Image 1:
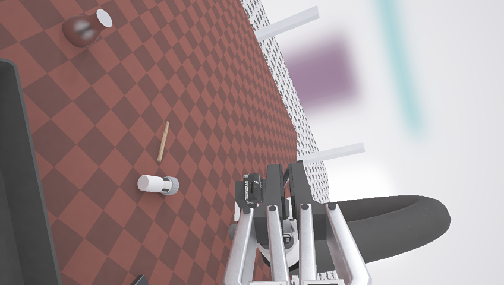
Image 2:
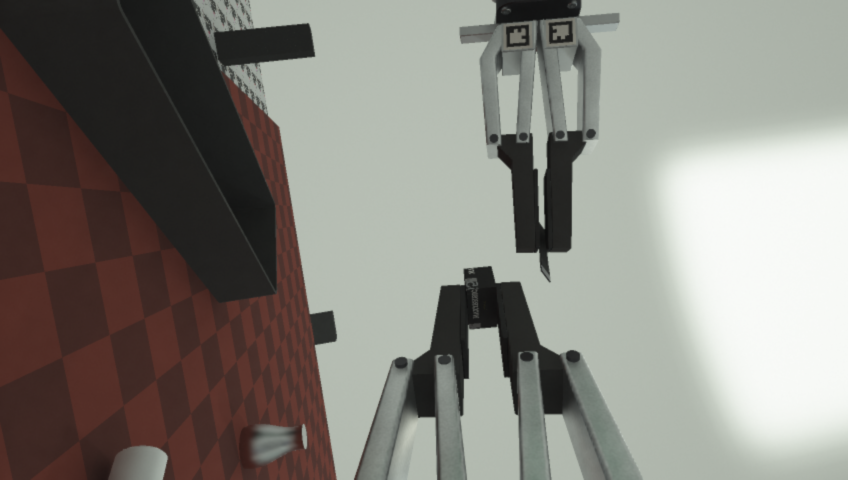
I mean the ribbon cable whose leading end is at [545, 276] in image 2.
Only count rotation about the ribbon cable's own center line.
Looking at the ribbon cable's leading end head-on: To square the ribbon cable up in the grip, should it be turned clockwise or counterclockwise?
Clockwise
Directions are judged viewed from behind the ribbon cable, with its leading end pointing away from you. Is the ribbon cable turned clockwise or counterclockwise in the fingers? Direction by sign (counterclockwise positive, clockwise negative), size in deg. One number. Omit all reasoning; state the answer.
-31
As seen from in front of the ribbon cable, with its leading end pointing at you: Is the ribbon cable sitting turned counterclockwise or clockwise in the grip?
Counterclockwise
